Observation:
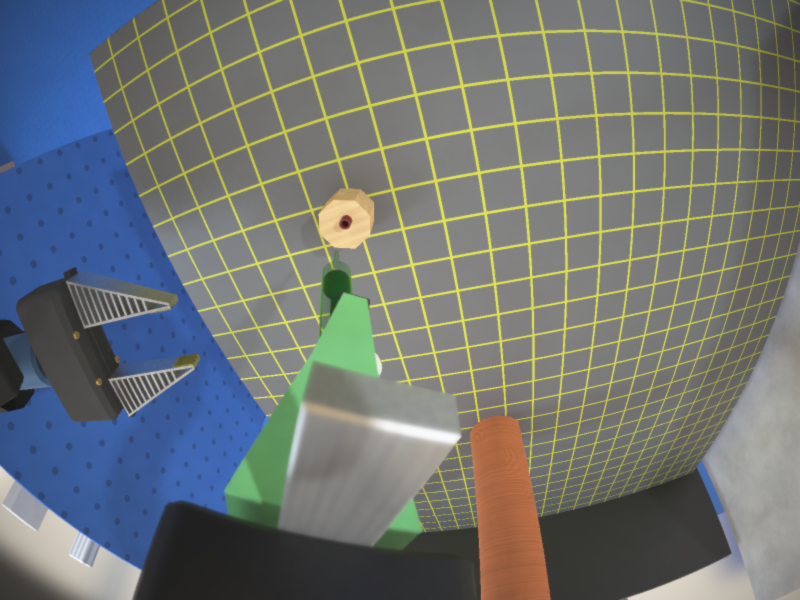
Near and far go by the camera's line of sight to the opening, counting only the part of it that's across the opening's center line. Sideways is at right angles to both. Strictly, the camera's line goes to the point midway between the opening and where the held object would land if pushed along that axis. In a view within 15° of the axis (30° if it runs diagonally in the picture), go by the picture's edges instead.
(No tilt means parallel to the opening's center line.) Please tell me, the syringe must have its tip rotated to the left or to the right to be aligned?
To the right.
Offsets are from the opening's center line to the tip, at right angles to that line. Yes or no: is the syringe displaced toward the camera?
No
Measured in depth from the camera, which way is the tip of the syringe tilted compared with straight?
Away from the camera
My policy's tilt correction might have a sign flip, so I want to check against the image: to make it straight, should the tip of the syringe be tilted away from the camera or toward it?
The tip should be tilted toward the camera.
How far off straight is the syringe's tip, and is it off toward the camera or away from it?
6°, away from the camera
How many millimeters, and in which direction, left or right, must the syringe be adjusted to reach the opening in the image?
2 mm, left
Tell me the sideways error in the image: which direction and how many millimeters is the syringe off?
Right, 2 mm
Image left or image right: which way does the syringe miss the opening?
Image right
